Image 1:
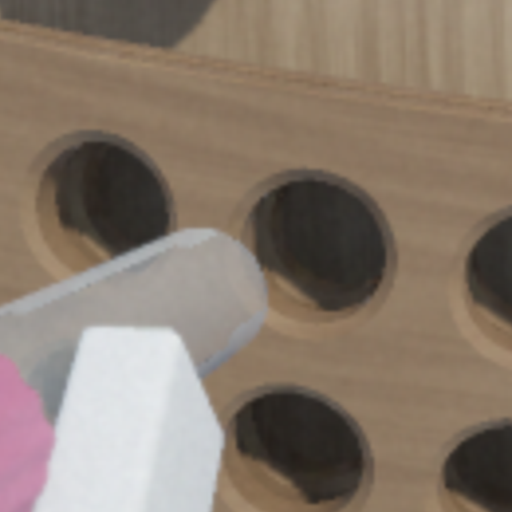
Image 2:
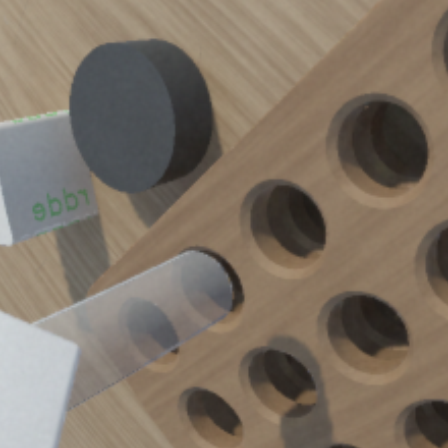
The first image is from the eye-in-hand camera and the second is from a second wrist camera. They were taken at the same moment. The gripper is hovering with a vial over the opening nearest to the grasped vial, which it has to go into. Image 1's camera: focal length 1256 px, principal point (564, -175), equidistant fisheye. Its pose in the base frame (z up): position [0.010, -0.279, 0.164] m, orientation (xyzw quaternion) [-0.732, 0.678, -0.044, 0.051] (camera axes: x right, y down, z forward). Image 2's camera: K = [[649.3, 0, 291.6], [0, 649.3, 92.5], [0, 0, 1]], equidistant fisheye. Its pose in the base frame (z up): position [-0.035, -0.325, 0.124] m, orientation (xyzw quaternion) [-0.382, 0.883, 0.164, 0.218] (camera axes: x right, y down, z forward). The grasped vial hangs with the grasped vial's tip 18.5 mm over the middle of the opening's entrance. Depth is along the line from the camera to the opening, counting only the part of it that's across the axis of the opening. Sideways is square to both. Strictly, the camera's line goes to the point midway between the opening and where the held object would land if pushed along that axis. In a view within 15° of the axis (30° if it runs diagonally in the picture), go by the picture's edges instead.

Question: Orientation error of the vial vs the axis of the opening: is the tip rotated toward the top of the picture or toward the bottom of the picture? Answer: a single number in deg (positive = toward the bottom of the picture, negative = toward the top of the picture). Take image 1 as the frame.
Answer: 1
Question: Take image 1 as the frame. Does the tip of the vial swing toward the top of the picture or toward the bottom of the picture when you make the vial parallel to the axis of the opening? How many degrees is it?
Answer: 1° up
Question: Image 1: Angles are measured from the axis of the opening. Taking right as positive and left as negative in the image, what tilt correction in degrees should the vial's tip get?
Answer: -3°
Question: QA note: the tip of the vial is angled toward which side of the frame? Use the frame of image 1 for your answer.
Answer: Right
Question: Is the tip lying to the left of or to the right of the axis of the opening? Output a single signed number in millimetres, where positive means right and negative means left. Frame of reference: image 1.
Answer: -6.4
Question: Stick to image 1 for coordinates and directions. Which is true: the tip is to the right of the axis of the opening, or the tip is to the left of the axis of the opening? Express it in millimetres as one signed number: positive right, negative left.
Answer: -6.4
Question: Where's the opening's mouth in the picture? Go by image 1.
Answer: (309, 255)
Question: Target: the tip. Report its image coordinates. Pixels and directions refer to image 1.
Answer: (207, 290)
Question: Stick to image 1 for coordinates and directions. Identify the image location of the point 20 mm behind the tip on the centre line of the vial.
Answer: (130, 336)
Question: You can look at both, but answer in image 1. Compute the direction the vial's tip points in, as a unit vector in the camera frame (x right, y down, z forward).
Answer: [0.06, 0.15, 0.99]
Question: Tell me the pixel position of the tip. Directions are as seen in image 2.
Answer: (206, 284)
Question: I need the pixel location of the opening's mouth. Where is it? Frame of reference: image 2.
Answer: (282, 230)
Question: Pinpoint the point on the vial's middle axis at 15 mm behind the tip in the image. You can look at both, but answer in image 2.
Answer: (143, 318)
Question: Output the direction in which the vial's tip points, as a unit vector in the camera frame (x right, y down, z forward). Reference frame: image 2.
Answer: [0.55, -0.15, 0.82]
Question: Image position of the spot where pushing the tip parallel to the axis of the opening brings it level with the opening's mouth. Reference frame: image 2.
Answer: (265, 250)
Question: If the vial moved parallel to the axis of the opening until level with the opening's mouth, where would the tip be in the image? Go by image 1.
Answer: (253, 253)
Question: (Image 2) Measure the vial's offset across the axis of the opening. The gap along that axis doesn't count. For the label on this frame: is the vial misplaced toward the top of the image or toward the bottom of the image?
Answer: Bottom
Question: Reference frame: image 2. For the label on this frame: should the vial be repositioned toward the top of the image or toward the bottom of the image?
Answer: Top
